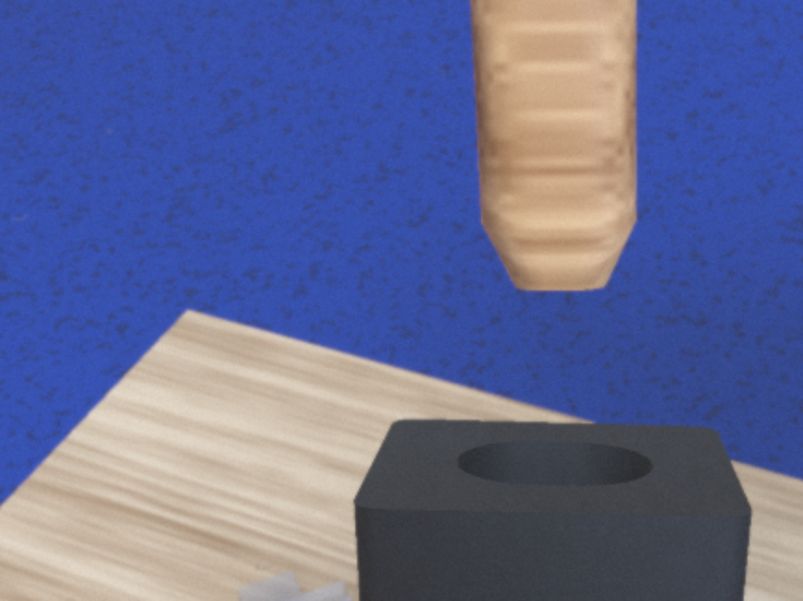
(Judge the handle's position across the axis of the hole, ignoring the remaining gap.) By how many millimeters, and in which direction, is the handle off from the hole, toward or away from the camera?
2 mm away from the camera
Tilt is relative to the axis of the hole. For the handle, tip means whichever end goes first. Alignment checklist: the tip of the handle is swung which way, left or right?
right
